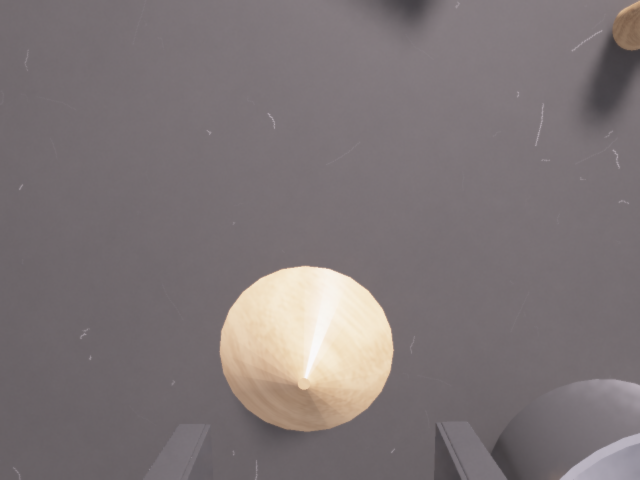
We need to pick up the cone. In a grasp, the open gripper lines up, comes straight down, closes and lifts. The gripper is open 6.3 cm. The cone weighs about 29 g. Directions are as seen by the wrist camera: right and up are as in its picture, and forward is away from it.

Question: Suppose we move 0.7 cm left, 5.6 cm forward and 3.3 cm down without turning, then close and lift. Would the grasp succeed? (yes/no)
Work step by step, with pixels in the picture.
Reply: Open fingertips: (225, 476) and (382, 475)
Their height above the table: 2.1 cm
Way in: clear.
Between the pads: nothing. They close 1.7 cm short of it.
Answer: no

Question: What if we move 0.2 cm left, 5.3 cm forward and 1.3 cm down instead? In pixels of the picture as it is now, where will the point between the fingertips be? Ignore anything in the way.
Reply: (318, 432)

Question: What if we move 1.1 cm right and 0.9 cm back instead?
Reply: (365, 476)

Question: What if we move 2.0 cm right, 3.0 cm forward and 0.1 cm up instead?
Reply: (378, 417)

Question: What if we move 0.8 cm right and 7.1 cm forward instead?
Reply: (340, 384)

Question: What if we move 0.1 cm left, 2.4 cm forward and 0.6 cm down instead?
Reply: (320, 443)
